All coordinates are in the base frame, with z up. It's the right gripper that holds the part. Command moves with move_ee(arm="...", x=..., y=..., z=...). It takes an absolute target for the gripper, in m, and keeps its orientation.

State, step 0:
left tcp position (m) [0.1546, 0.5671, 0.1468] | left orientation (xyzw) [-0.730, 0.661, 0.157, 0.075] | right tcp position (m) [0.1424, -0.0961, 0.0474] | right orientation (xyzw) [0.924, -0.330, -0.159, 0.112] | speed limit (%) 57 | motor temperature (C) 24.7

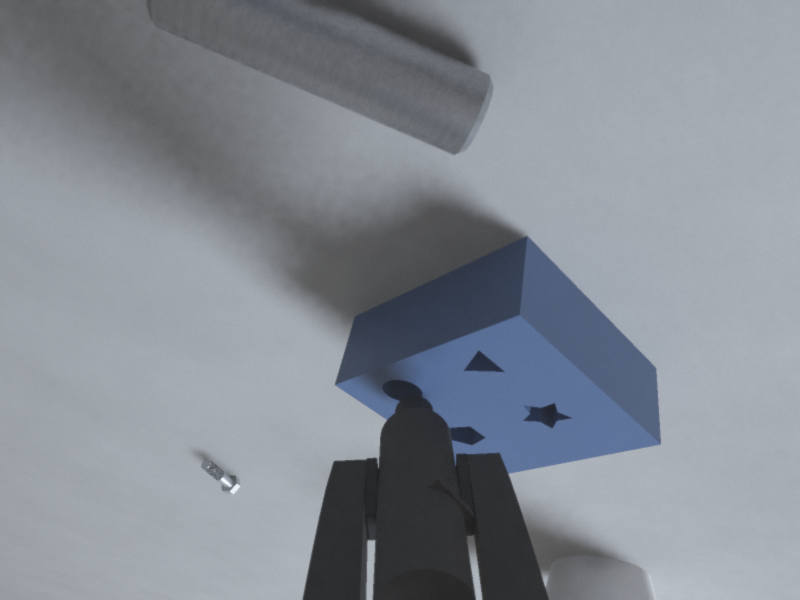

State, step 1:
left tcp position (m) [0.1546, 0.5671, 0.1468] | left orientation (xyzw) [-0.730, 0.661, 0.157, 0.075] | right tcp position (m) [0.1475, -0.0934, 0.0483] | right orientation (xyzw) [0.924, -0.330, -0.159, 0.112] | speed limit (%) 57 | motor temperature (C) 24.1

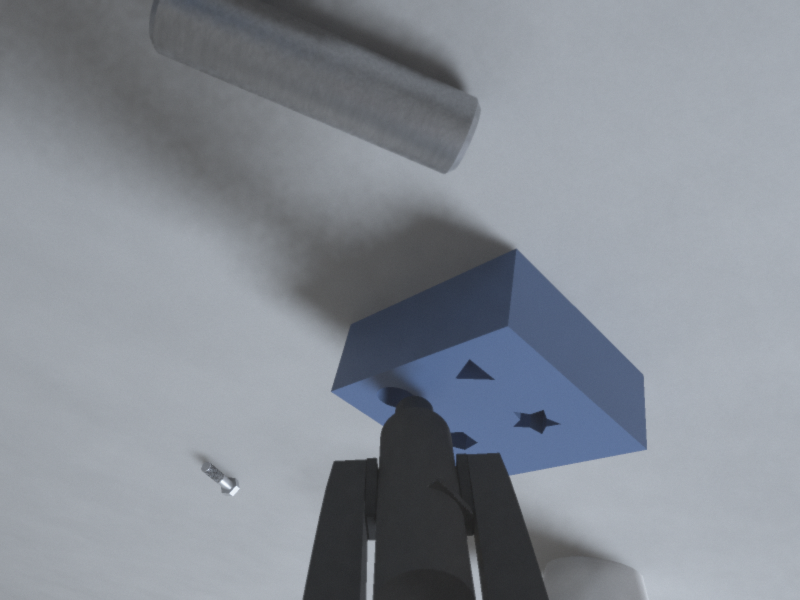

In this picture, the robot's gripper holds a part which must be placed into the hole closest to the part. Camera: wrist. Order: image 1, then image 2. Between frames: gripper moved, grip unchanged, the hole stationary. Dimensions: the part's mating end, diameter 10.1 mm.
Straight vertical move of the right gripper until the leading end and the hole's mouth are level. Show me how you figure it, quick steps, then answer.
Now at [0.1475, -0.0934, 0.0483]
Move by [0.0000, 0.0000, -0.0037]
x: 0.1475 + 0.0000 = 0.1475
y: -0.0934 + 0.0000 = -0.0934
z: 0.0483 - 0.0037 = 0.0446
=> move_ee(arm="right", x=0.1475, y=-0.0934, z=0.0446)

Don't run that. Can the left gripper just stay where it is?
move_ee(arm="left", x=0.1546, y=0.5671, z=0.1468)
